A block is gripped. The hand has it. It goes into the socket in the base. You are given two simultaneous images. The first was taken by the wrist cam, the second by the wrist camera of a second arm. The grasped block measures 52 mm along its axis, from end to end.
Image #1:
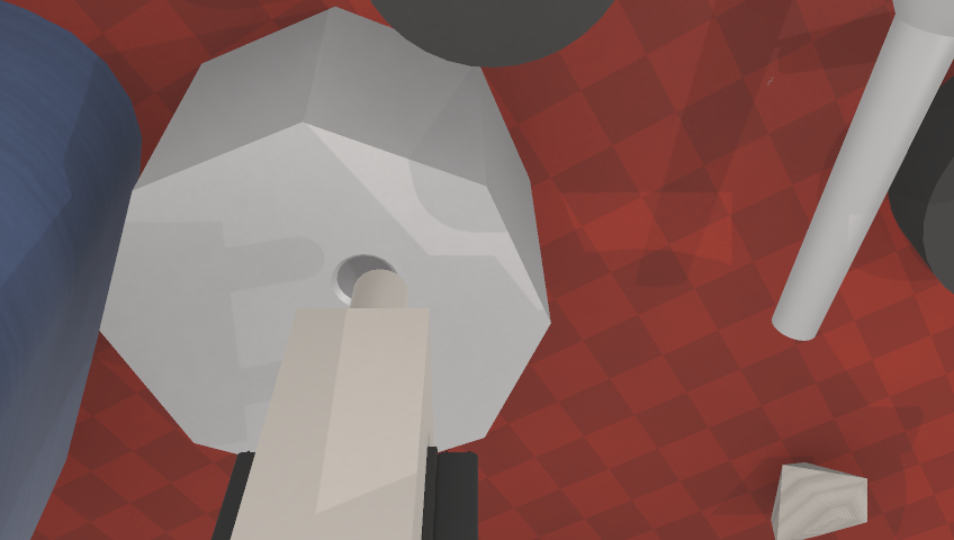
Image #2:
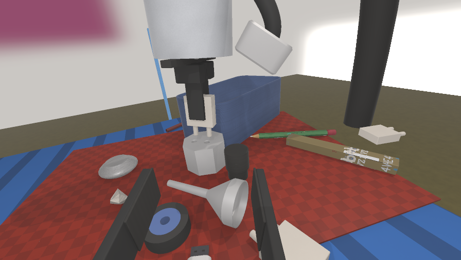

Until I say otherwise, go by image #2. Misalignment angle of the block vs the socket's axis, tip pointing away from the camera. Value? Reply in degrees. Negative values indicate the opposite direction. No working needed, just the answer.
0
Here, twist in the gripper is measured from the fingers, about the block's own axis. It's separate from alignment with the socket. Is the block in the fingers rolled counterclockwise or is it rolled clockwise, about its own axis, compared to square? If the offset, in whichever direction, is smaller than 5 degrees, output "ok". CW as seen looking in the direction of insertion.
ok
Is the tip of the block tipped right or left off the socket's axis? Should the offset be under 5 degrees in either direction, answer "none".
none
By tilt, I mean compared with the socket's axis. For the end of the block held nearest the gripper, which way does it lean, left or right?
right
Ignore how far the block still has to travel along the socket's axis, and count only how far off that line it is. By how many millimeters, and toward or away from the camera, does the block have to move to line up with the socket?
5.6 mm away from the camera.
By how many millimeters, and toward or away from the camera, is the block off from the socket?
5.6 mm toward the camera.
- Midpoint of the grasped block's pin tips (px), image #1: (385, 354)
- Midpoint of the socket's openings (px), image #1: (370, 338)
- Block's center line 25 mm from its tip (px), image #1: (364, 512)
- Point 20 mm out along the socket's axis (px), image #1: (358, 449)
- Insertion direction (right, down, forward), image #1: [-0.03, -0.57, 0.82]
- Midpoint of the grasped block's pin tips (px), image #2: (202, 135)
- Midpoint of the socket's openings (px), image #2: (200, 141)
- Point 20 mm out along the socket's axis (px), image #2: (198, 128)
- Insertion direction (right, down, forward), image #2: [0.09, 0.90, 0.44]
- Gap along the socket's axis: 11.0 mm
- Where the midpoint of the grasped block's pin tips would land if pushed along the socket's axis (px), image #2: (204, 142)
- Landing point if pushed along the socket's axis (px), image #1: (390, 299)
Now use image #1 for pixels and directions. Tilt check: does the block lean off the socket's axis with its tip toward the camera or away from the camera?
Away
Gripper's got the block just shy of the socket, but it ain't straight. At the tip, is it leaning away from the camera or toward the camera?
Away
